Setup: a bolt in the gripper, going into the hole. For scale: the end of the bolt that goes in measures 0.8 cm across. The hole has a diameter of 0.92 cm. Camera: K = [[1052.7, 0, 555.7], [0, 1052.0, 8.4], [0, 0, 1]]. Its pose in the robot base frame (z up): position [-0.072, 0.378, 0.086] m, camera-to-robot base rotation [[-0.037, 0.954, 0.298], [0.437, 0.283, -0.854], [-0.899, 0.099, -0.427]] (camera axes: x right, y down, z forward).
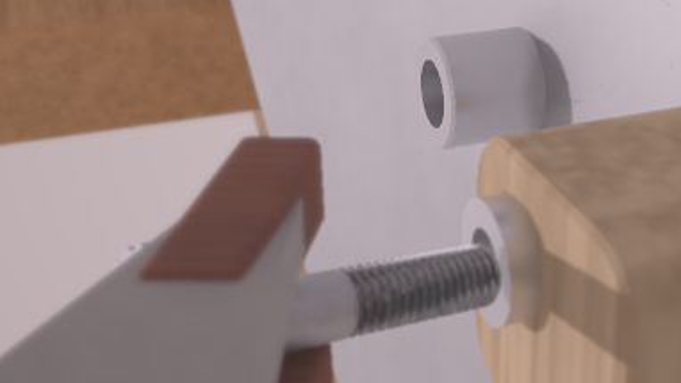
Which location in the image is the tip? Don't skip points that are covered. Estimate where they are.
x=482, y=274
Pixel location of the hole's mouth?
x=484, y=262
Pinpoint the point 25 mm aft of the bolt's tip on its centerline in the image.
x=307, y=310
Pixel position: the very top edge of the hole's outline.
x=477, y=227
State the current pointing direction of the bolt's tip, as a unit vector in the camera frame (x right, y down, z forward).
[0.71, 0.02, 0.70]
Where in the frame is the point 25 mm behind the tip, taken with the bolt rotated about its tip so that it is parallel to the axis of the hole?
x=281, y=319
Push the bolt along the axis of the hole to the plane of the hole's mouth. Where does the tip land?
x=501, y=270
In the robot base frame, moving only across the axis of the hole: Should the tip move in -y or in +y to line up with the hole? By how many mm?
-y, 6 mm
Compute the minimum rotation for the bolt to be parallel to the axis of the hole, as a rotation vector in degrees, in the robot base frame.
[17, 12, 0]
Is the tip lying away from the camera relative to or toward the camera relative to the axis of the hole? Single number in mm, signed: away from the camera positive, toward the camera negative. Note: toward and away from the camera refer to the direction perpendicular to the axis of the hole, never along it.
-6
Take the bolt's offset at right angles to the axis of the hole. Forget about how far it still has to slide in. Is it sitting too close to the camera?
Yes
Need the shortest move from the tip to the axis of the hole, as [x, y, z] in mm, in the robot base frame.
[2.0, -5.7, 0.0]
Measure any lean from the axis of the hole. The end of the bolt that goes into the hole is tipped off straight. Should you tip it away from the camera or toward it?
toward
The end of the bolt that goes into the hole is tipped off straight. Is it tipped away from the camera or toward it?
away
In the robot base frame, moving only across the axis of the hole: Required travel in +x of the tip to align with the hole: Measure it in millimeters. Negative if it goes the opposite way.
2
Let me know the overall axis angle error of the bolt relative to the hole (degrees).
20°
